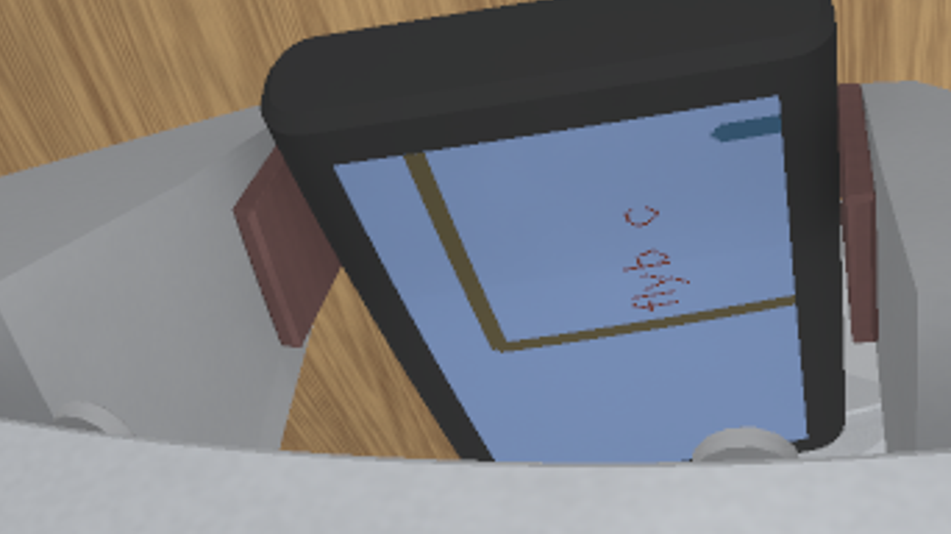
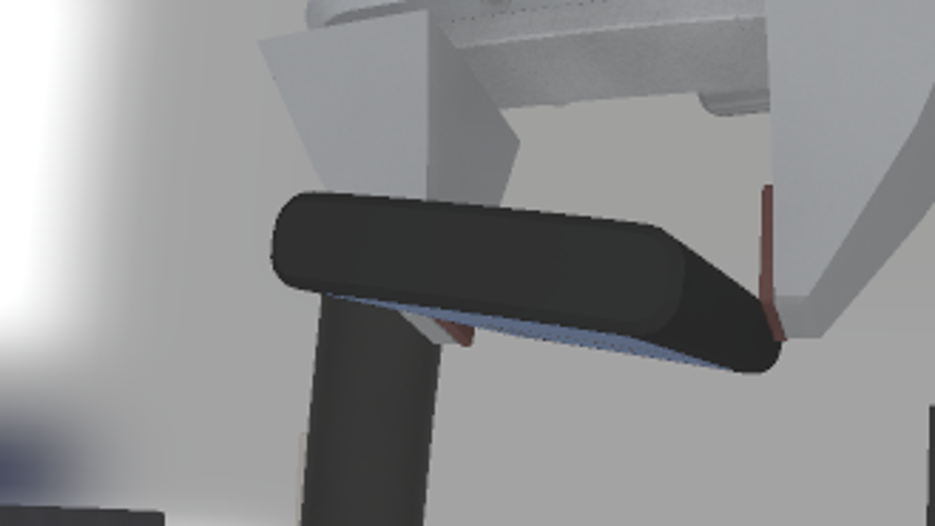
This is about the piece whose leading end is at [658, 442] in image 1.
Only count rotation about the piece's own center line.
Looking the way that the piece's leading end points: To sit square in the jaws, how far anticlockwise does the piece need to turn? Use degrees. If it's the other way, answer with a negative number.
-10
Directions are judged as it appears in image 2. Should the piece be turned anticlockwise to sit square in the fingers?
yes
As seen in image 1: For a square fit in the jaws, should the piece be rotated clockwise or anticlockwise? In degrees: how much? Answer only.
clockwise, 10°
